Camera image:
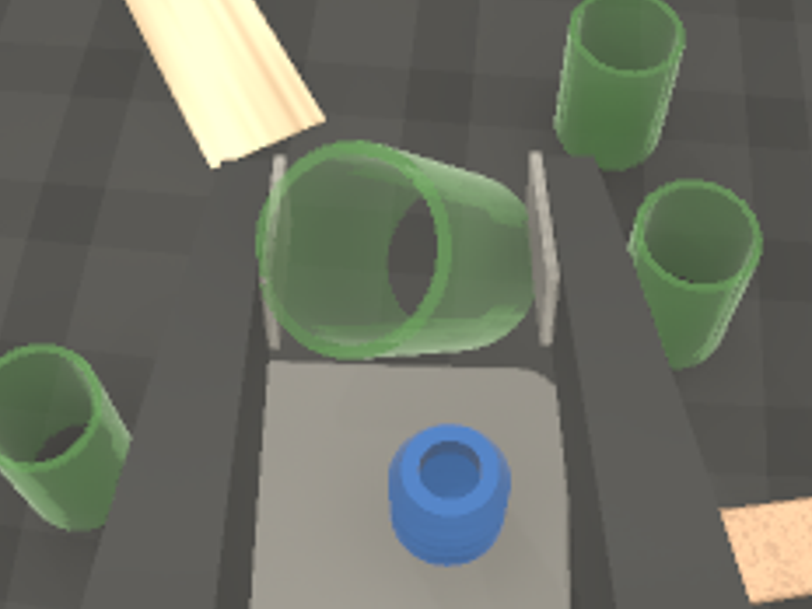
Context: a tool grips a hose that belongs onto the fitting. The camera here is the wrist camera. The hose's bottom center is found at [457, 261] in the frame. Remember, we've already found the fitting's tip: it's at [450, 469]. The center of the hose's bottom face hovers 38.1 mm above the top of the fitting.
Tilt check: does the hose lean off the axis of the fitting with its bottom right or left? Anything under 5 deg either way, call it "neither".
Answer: right
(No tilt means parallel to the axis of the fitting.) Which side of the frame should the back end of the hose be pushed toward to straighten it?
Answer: Right
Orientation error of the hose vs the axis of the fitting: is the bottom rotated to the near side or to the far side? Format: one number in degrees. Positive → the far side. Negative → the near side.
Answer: 29
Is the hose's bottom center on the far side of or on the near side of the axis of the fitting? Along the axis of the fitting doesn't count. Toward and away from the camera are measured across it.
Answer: far side
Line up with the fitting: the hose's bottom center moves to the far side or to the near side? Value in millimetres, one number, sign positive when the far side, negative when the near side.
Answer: -12.4
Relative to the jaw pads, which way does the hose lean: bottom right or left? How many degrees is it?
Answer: 23 deg right
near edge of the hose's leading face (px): [468, 349]
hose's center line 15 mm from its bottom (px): [407, 256]
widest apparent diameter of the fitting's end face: 98 px
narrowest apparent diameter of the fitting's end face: 91 px
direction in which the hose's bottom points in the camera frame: [0.37, 0.12, 0.92]
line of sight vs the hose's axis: 21 deg
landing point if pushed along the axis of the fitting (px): [450, 390]
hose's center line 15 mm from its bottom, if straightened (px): [461, 192]
